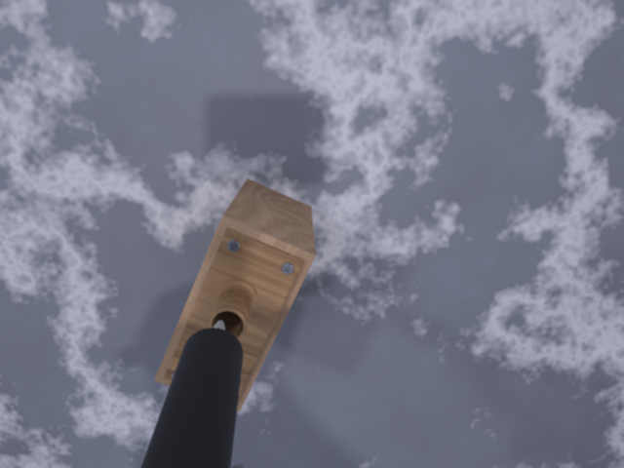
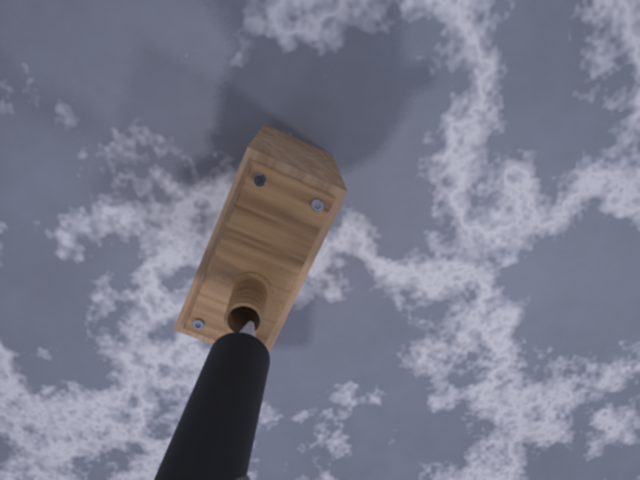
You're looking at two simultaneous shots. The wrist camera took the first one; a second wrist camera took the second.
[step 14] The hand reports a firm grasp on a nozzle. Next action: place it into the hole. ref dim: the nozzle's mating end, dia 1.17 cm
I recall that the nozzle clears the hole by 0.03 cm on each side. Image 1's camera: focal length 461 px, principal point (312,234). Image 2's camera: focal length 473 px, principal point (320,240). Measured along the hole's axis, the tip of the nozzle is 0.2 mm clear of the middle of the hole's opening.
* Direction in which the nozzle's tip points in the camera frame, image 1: [-0.08, -0.28, 0.96]
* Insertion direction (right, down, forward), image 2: [-0.04, -0.33, 0.94]

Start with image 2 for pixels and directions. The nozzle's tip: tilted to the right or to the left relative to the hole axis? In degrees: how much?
Right, 3°
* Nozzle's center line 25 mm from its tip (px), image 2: (238,362)

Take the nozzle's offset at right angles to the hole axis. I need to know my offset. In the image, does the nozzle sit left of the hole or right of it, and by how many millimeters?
Right of it, 3 mm
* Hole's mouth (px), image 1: (227,325)
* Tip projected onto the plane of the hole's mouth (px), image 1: (220,322)
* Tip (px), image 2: (250,323)
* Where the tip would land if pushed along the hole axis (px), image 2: (250,323)

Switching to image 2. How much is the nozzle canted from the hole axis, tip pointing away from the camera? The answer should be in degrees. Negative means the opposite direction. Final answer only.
-1

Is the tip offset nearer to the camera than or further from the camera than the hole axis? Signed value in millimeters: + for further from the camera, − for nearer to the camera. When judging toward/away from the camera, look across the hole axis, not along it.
1
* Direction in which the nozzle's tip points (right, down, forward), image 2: [0.02, -0.33, 0.94]
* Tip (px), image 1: (220,322)
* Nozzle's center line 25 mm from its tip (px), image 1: (212,357)
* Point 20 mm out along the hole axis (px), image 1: (218,353)
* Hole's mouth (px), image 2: (243,320)

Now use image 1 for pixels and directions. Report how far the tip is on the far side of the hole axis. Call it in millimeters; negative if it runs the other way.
0

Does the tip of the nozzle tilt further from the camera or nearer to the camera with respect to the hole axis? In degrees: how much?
Further, 1°
